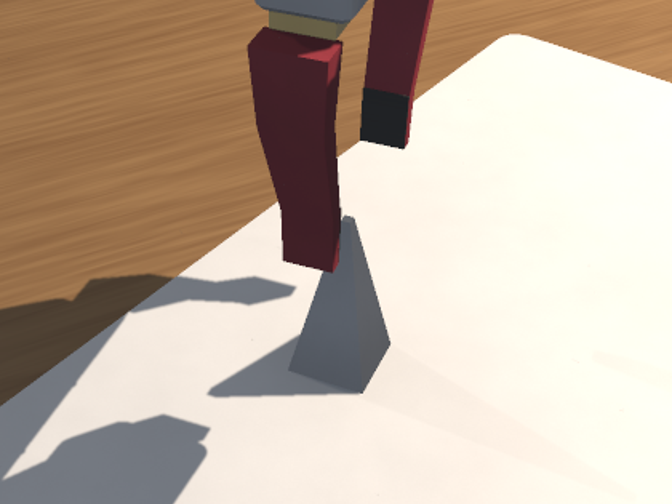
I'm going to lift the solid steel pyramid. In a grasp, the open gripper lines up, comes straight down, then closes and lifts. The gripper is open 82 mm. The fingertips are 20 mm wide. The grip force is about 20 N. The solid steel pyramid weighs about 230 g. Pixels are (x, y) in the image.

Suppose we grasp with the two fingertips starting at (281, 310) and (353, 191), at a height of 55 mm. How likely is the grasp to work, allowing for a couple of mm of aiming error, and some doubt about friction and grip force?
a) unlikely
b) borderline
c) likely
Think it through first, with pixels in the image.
Way in: clear.
The fingers overlap it by 16 mm from their tips.
Width at the pads: 10 mm
Once gripped, the pads press on it about 10° from head-on.
Weight: about 230 g
Center of mass: (341, 321), 3 mm horizontally from the middle of where it's gripped
The pads can hold that.
Answer: c
